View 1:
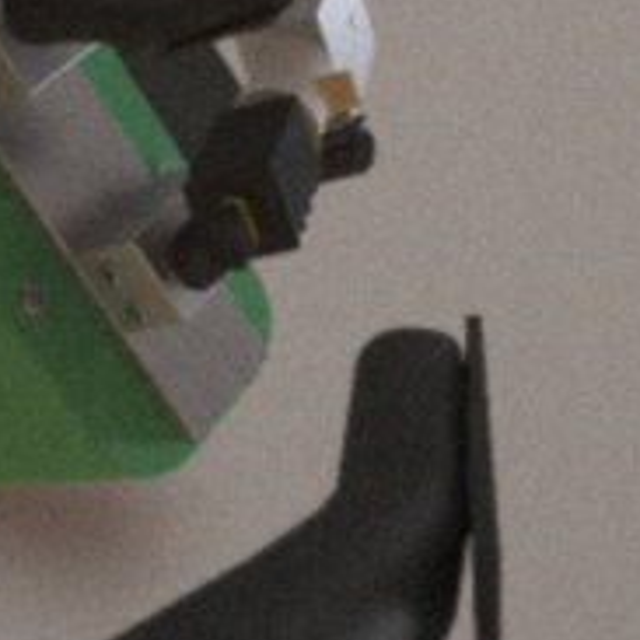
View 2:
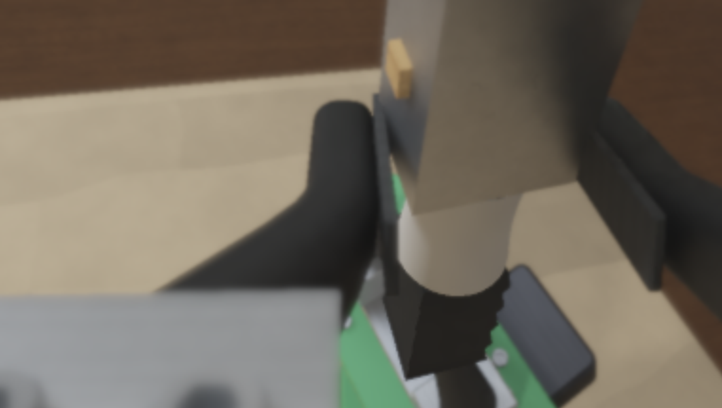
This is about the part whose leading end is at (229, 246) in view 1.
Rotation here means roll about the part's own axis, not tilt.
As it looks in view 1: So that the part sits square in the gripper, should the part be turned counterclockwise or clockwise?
Counterclockwise
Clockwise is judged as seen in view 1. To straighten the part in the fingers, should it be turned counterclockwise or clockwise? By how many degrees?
Counterclockwise, 13 deg
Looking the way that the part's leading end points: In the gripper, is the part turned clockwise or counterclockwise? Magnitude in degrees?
Counterclockwise, 13 deg
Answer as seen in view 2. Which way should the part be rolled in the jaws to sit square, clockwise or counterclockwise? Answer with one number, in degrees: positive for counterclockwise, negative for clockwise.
-13
